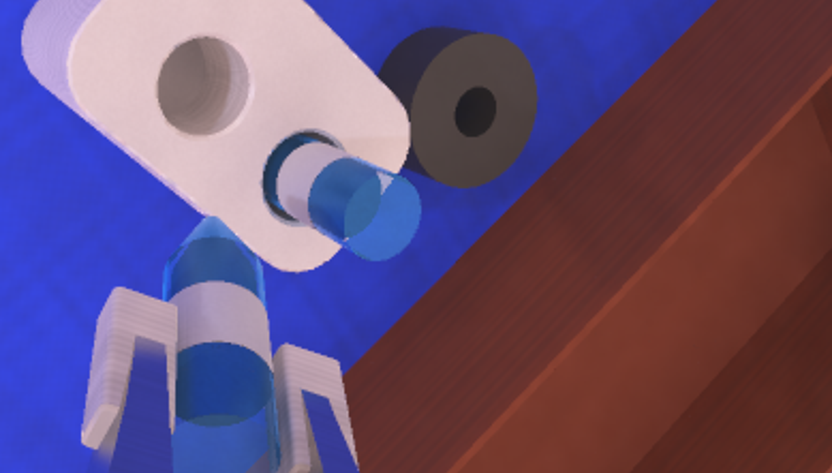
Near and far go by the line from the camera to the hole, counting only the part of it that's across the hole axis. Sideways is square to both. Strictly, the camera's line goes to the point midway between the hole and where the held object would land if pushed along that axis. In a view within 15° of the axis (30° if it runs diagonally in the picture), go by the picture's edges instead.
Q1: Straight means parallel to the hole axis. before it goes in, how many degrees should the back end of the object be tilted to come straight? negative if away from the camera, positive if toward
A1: -9°
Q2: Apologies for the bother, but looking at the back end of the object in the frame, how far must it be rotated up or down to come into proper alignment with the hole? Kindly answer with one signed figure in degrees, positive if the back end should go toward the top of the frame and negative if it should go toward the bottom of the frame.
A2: +26°
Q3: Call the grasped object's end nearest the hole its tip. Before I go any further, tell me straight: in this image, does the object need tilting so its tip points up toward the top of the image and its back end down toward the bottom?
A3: No
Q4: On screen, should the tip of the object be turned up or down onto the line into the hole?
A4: down
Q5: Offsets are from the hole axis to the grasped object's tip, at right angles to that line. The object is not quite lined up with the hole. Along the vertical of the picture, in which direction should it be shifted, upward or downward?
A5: Upward
